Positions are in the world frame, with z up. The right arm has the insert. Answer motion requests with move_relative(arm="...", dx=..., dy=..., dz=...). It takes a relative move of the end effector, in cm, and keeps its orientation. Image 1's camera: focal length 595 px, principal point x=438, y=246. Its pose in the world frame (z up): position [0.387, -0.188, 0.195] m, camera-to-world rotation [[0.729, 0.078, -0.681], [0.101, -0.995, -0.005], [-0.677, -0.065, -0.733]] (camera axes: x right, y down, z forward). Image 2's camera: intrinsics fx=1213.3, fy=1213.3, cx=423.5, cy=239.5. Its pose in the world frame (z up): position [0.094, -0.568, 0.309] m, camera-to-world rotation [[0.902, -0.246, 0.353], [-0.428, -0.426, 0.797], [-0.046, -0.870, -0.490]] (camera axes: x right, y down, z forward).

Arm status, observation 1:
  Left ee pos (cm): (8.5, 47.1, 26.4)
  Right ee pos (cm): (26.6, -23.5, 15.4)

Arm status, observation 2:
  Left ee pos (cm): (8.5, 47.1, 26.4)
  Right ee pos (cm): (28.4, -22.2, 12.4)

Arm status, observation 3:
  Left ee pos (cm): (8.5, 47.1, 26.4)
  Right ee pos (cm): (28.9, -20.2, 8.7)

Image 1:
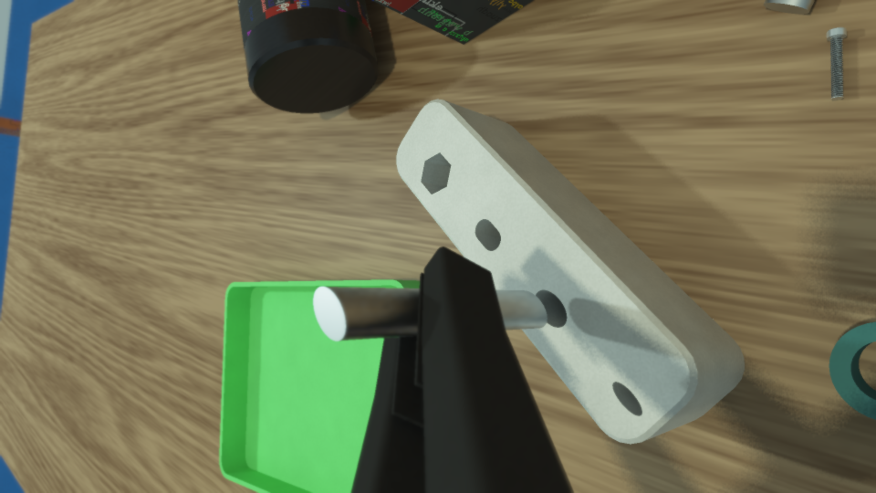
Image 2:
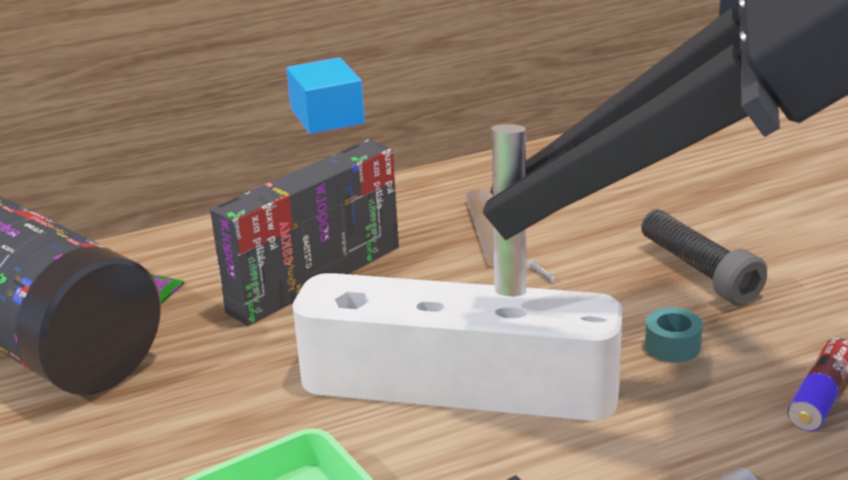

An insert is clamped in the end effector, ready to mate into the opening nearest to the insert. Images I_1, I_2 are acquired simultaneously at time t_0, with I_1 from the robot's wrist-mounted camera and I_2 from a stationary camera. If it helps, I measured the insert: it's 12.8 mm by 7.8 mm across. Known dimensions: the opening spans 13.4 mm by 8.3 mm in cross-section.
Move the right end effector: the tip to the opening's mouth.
move_relative(arm="right", dx=0.0, dy=0.0, dz=-1.0)
